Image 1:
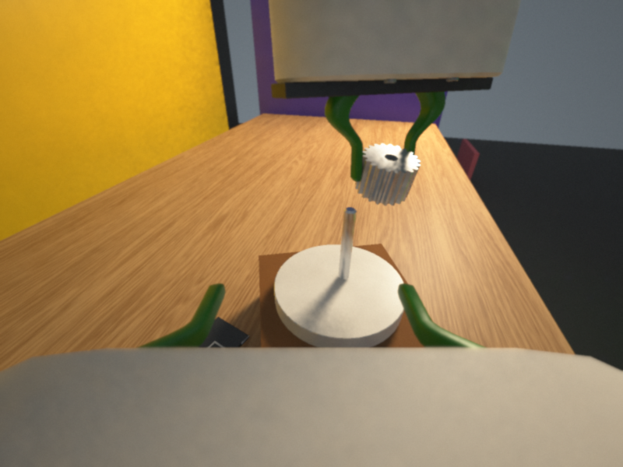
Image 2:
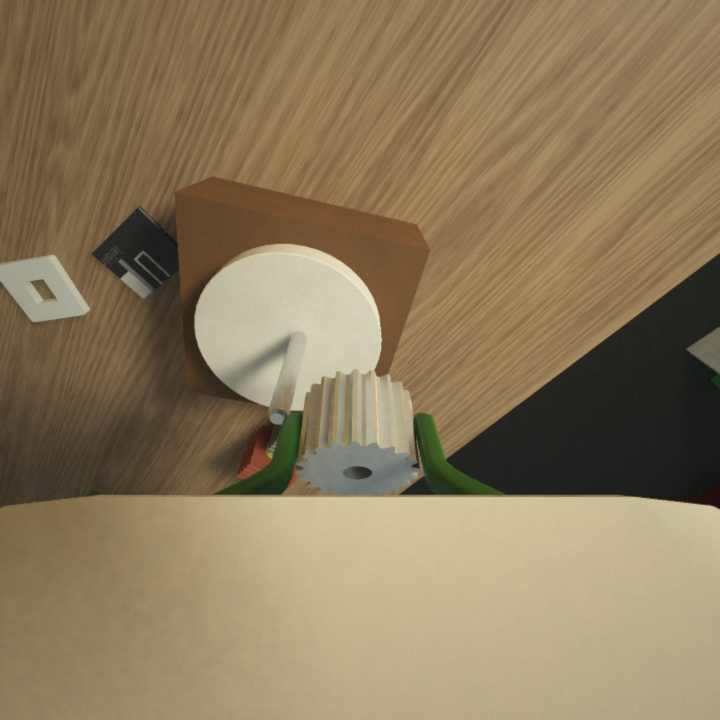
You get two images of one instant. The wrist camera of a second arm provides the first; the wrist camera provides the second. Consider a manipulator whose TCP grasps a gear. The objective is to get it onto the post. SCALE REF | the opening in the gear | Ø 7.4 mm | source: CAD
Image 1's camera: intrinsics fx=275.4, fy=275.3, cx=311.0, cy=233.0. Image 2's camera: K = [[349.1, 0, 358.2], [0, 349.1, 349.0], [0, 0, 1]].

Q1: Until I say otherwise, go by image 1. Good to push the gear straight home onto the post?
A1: No. Swing the gear's tail end 7° left and 10° to the far side, pivoting on its leading end. Shift the gear 15 mm left and 23 mm to the near side. Then push it straight on.
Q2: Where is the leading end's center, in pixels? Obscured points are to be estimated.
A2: (380, 189)
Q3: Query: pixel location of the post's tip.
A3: (350, 209)
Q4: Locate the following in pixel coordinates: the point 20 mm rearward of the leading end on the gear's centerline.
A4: (390, 159)
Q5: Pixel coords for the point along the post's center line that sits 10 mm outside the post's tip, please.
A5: (352, 192)
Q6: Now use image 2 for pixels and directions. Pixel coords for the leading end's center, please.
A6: (357, 404)
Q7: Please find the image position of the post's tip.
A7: (277, 419)
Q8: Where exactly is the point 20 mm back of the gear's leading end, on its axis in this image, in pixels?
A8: (357, 469)
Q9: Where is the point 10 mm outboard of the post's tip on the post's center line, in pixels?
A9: (270, 443)
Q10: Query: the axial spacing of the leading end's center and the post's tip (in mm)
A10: 3 mm
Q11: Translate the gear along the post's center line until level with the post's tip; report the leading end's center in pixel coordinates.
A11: (357, 396)
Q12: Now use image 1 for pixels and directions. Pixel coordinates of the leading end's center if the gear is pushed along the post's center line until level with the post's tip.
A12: (380, 194)
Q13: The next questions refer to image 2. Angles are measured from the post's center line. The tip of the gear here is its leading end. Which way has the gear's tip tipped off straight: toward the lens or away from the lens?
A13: Toward the lens, by 12°.
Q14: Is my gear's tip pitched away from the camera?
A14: No.
